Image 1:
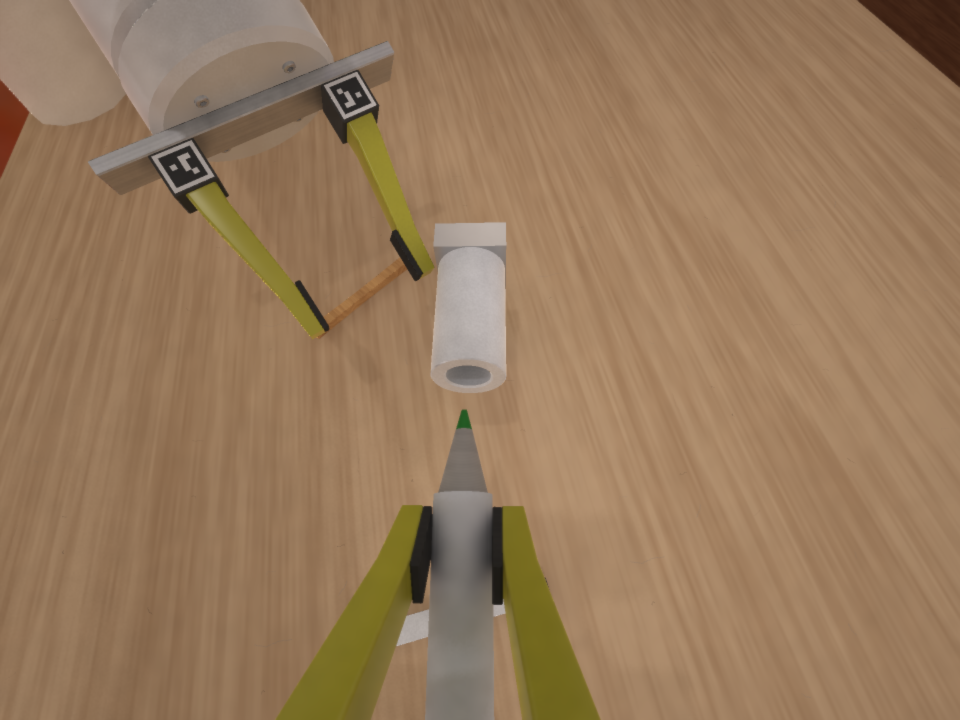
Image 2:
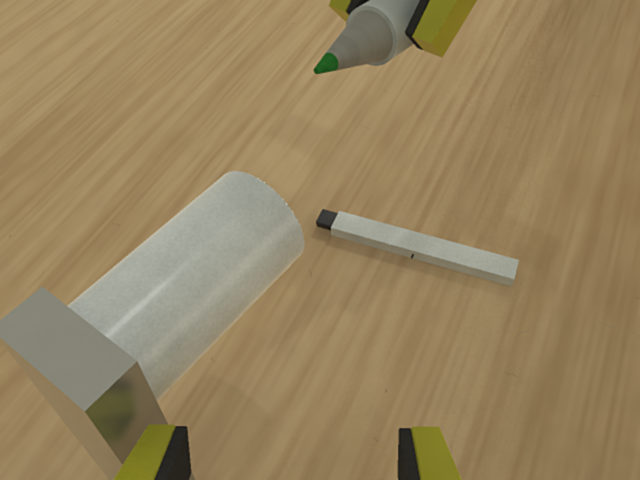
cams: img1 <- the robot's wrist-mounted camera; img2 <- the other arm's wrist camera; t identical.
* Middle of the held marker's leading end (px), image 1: x=464, y=410
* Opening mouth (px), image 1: x=468, y=377
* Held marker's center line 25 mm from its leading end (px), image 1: x=462, y=501
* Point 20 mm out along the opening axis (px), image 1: x=466, y=429
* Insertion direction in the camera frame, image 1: [0.02, -0.87, 0.49]
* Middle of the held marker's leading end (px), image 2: x=316, y=71
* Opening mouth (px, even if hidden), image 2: x=262, y=215
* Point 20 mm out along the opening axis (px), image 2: x=311, y=170
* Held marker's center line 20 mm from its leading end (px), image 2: x=363, y=41
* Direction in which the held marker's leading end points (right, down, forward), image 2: [-0.60, 0.54, -0.59]
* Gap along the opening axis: 0.0248 m
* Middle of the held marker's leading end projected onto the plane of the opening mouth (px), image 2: x=246, y=127
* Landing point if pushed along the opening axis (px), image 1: x=466, y=336

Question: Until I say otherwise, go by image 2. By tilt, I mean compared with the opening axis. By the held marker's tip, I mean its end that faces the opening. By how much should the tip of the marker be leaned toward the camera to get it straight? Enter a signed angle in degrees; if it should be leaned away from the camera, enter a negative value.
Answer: -6°

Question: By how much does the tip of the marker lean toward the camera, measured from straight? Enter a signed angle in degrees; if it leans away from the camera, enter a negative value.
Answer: 6°

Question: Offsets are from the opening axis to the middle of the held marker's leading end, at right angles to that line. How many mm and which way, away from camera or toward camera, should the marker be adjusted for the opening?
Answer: 21.5 mm away from the camera.

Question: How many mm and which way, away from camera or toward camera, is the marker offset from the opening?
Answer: 21.5 mm toward the camera.

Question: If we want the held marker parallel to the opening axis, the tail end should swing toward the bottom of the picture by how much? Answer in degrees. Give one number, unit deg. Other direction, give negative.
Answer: -4
